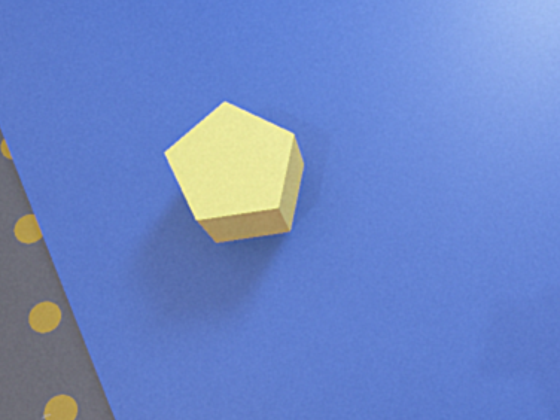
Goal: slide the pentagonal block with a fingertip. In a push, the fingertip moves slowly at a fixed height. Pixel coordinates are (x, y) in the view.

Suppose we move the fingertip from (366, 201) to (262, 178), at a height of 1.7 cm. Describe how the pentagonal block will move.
It slides along with almost no turn.
